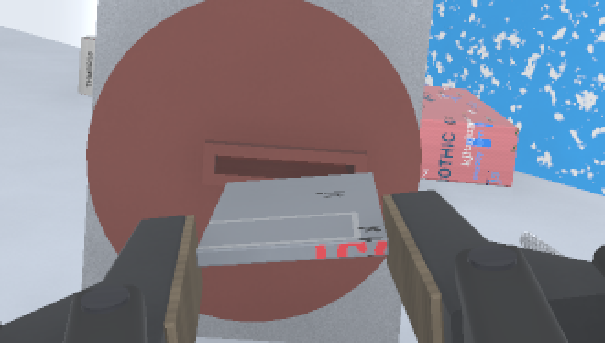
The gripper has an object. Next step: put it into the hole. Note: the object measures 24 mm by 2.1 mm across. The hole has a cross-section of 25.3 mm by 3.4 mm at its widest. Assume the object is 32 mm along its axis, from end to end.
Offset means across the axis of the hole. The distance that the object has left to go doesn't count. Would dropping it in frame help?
Yes
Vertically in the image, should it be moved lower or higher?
Lower
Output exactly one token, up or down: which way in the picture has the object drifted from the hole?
up
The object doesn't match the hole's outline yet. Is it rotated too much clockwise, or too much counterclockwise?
It's rotated too much counterclockwise.
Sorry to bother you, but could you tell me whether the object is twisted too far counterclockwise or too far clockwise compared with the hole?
Counterclockwise
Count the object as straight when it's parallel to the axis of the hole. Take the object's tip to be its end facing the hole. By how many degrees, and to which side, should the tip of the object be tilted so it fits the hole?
4.9° to the left
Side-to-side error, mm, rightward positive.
2 mm
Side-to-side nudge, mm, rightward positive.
-2 mm
